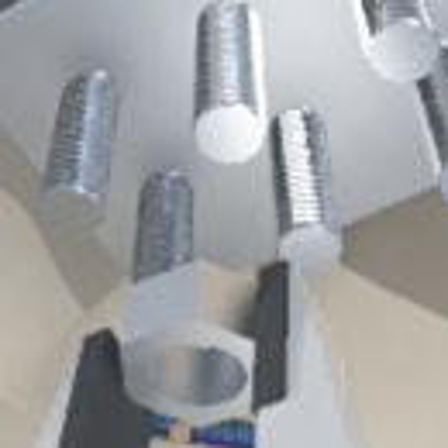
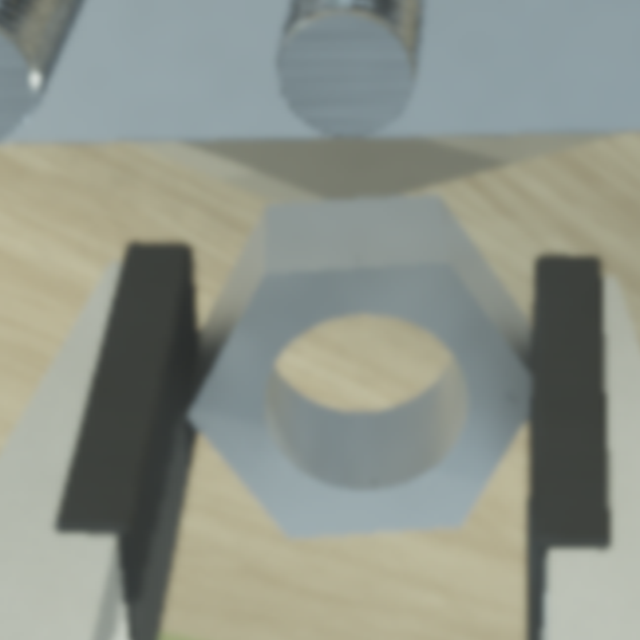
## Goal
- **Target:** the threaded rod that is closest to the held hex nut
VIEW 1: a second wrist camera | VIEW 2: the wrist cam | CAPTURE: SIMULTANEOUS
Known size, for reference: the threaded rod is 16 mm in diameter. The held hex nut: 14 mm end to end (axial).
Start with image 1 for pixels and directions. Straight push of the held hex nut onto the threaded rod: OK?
Not yet. Swing the held hex nut's back end 3° right and 5° towards the camera, pivoting on its leading end. Move the held hex nut 4.8 mm right and 2.5 mm towards the camera. Then push it straight on.

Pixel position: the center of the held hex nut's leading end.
(203,316)

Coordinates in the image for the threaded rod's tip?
(228,135)

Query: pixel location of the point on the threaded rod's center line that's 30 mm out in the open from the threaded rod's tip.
(229,221)

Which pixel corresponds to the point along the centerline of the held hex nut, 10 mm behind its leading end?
(199,359)

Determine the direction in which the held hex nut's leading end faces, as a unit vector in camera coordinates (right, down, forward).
[0.02, -0.76, 0.65]

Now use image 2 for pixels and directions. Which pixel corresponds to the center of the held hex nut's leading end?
(362,328)

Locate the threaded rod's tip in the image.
(345,75)

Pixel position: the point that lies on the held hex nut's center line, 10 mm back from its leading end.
(365,383)

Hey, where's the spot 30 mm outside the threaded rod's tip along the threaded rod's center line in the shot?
(323,201)

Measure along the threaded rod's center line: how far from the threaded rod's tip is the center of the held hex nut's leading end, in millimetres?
54.2 mm

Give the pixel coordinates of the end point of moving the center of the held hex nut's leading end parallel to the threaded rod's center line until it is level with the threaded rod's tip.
(394,76)

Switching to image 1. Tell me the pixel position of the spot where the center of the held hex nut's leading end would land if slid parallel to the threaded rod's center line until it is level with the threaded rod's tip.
(206,145)

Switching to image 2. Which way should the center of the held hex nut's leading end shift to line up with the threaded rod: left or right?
left

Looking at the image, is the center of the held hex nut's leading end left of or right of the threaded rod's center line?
right
